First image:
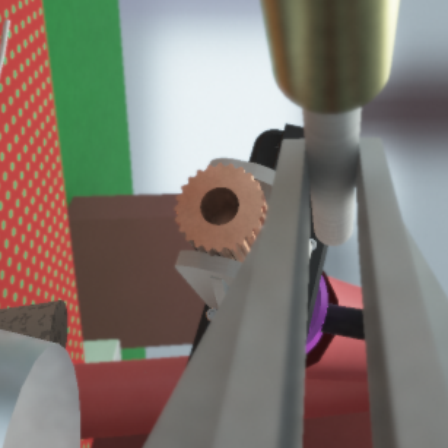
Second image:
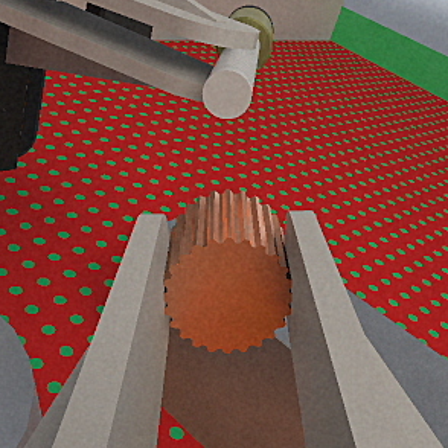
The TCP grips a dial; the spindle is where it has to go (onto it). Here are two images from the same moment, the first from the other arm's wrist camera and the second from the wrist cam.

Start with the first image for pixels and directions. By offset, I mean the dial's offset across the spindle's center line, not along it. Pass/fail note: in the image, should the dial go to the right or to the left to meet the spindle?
To the right
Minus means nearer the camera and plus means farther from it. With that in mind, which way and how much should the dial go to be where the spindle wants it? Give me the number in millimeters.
-13 mm
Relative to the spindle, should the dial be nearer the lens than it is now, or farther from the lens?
Nearer
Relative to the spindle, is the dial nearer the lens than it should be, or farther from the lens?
Farther
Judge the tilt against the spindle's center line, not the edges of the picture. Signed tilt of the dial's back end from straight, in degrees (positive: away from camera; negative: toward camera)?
+5°
